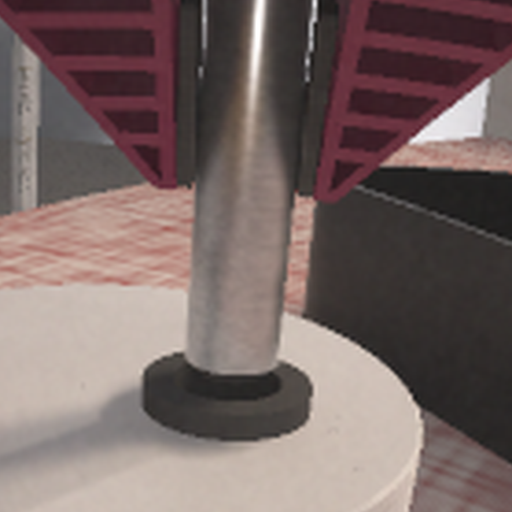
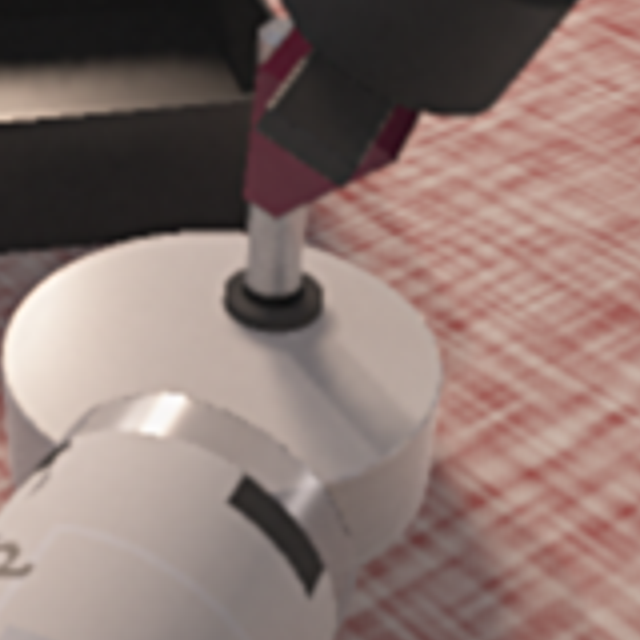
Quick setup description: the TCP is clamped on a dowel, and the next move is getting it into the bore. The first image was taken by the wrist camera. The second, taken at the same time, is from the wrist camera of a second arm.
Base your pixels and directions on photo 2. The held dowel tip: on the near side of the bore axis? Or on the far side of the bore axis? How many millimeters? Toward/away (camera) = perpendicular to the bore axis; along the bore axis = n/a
0.4 mm to the far side
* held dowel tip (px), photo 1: (230, 370)
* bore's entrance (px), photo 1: (227, 379)
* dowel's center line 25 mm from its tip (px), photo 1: (244, 199)
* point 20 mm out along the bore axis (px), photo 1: (238, 244)
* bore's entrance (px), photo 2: (273, 291)
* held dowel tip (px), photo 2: (272, 286)
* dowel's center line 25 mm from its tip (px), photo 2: (278, 198)
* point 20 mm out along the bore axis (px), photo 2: (278, 221)
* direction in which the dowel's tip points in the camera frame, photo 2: [0.01, 0.84, 0.54]
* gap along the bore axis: 1.2 mm
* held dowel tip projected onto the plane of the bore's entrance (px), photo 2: (272, 290)
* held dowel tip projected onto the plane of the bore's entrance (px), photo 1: (229, 378)
